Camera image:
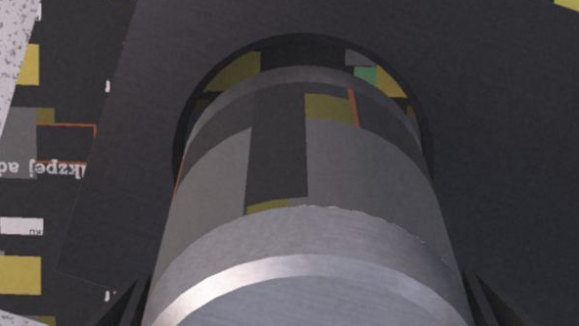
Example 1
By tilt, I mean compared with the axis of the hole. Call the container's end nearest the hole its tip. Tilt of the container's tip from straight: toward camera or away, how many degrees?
Toward, 14.1°
